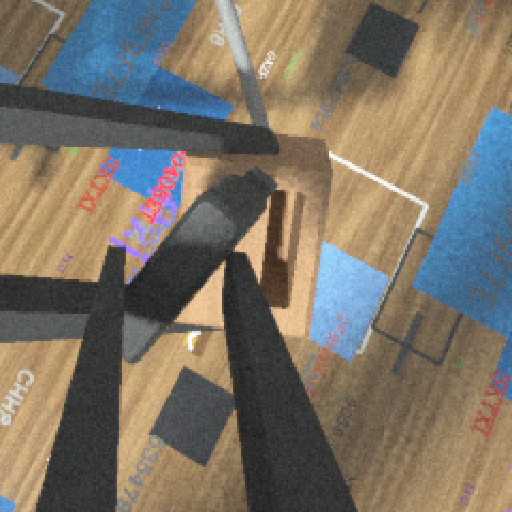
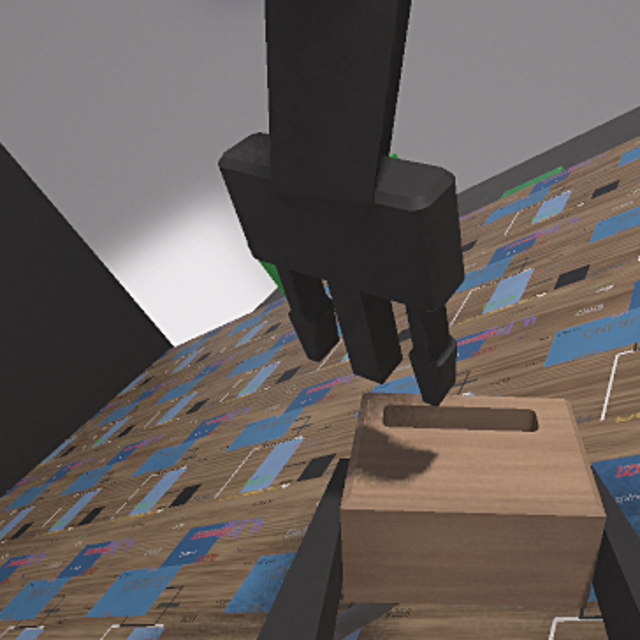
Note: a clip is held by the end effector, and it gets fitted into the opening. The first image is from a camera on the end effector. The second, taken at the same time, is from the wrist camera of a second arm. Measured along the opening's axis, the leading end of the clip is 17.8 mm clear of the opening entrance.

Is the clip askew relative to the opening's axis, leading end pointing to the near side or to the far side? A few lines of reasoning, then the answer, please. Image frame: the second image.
If it were straight, the clip would be seen about 59° from end-on
It's seen about 45° from end-on
Its rear end leans 59 - 45 = 14° to the near side, so its leading end points to the far side
So: Far side
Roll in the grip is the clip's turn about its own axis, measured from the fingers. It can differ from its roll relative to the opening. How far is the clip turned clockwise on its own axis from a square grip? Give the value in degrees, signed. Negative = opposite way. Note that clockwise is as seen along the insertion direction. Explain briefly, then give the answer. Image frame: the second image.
Across its leading end, its midline runs from (317,346) to (447,393)
Square in the fingers, that would run from (300,377) to (457,359)
So it's rolled about 33° clockwise
So: 33
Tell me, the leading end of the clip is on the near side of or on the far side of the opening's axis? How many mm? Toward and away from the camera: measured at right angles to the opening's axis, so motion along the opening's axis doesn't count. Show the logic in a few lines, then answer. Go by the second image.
The second image: leading end at (378,368), opening at (460,417)
The first image: leading end at (229,221), opening at (280,250)
Let g be the gap along the axis, d the offset away from the second image's camera, and s the offset to the right in the second image
s ≈ -14.5 mm
In the second image it looks 6.8 mm out along the axis: 0.82 g + 0.58 d + 0.04 s = 6.8
In the first image it looks -9.7 mm across the axis (right is positive): 0.99 d - 0.17 s = -9.7
Solving: g = 17.7 mm, d = -12.3 mm
So: 12.3 mm to the near side
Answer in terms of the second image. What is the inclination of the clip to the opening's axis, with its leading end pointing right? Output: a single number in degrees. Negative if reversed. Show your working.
Leading end at (378,368)
20 mm back along its center line: (354,269)
If it were straight, that would be at (378,250)
The difference has a component of 20.6 px left
At about 7.04 px/mm, that's 20.6 / 7.04 = 2.9 mm
Its rear end leans asin(2.9 / 20) = 8° that way, so its leading end points right
So: 8
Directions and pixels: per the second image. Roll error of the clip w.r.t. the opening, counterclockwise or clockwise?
Clockwise
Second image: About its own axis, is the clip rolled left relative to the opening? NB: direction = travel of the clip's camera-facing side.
Yes
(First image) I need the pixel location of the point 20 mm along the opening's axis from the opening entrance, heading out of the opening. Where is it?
(283,298)
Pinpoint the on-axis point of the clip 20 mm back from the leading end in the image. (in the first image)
(198,251)
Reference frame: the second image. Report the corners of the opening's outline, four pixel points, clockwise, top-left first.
(384,404), (535,409), (540,432), (381,426)
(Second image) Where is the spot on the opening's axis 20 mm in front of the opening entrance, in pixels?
(466,324)
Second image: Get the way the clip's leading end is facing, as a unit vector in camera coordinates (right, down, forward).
[0.10, 0.73, 0.67]
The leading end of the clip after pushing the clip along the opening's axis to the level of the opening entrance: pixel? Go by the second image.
(379,457)
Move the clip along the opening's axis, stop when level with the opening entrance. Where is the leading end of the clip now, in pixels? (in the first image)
(232,185)
